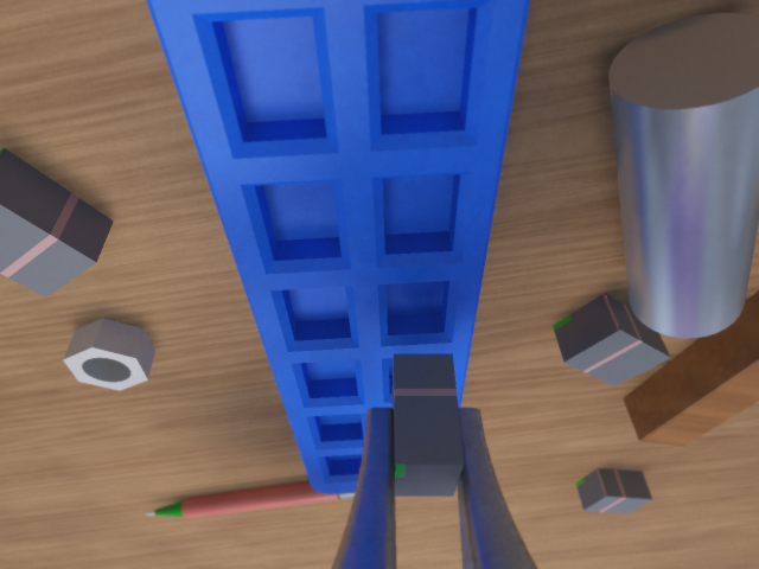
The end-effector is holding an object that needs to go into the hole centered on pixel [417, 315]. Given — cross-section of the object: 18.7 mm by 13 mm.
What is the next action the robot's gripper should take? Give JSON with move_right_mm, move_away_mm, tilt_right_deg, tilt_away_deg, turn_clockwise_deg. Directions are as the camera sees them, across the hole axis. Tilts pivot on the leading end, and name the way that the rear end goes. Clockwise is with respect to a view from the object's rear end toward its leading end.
{"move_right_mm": 0.9, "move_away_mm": -8.3, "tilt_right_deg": 3, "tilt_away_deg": -1, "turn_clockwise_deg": -2}
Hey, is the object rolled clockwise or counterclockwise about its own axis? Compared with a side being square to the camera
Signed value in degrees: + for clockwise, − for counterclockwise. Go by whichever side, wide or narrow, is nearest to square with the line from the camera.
5
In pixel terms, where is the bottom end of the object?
(420, 375)
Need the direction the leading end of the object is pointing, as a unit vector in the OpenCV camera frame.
[0.00, -0.77, 0.64]
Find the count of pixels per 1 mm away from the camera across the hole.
2.6
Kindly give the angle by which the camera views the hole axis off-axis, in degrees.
53
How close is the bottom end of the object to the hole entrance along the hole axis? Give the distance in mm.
11 mm
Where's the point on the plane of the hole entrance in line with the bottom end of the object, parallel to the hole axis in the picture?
(416, 336)
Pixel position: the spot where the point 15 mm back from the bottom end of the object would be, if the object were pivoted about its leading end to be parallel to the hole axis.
(427, 435)
